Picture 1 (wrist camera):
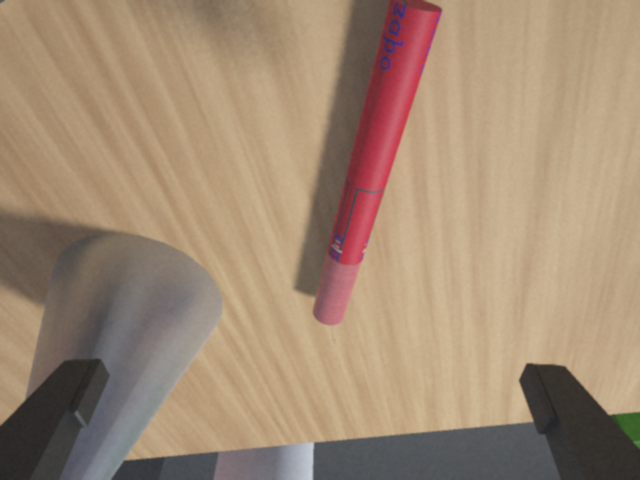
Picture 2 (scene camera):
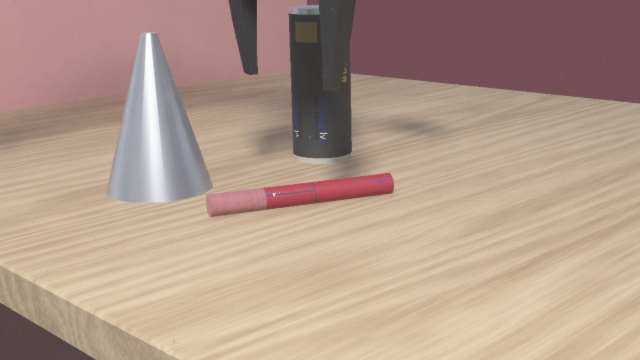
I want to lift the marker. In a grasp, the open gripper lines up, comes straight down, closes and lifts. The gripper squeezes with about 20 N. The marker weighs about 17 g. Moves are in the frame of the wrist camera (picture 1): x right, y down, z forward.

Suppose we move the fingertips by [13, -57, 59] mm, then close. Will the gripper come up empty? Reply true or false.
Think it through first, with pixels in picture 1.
Open fingertips: [211, 177] and [487, 177]
Their height above the table: 6 mm
Way in: clear.
The fingers overlap it by 10 mm from their tips.
Width at the pads: 16 mm
Once gripped, the pads press on it about 5° from head-on.
Weight: about 17 g
Center of mass: [361, 196], 8 mm horizontally from the middle of where it's gripped
The pads can hold that.
Answer: false

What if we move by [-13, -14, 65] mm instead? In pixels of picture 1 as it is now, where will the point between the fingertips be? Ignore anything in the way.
[283, 287]

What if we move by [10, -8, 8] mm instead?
[347, 329]

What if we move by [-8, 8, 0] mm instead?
[282, 397]

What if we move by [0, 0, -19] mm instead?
[310, 392]
